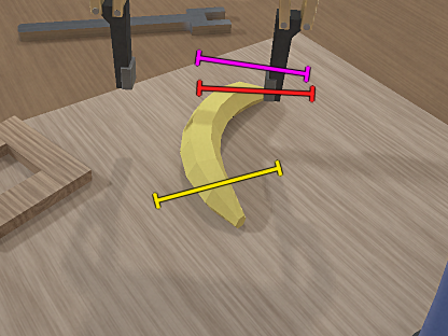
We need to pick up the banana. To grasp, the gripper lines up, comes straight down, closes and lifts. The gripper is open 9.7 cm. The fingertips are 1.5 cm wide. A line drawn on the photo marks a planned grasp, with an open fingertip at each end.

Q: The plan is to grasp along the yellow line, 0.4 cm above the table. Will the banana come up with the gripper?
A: Yes.
